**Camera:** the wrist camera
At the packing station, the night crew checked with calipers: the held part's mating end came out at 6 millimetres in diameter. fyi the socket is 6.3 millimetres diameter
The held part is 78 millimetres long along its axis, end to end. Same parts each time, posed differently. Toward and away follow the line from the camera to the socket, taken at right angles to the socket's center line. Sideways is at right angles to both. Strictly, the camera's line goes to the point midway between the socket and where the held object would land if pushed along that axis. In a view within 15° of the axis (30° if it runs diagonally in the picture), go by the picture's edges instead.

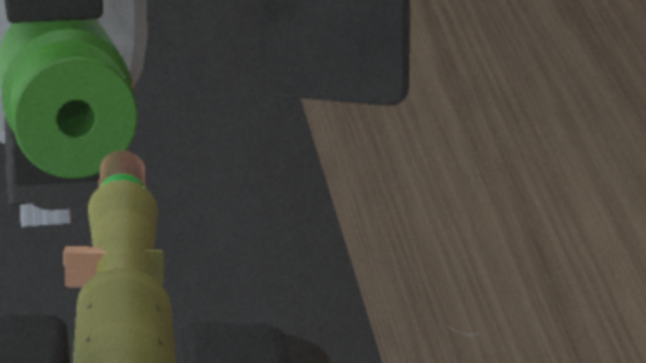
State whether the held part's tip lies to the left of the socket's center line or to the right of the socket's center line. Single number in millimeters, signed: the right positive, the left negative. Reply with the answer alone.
4

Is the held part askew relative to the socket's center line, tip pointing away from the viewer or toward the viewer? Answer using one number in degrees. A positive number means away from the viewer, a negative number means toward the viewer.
-4
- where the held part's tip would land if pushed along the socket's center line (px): x=98, y=113

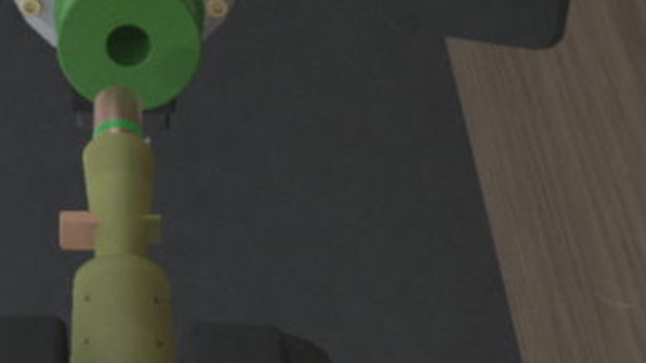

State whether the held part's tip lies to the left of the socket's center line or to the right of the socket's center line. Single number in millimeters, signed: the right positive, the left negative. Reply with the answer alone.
-1

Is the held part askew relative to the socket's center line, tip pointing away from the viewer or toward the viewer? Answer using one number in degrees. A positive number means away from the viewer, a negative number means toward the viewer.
-17

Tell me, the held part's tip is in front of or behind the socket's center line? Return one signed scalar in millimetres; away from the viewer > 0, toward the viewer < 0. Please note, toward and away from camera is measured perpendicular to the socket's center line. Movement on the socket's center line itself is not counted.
4
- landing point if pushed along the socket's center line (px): x=118, y=72
